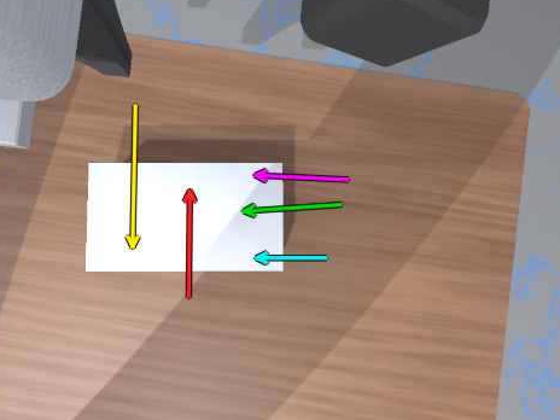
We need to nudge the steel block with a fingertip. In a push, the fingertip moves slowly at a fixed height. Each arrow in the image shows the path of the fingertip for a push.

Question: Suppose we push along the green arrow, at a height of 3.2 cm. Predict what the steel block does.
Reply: It slides along with almost no turn.
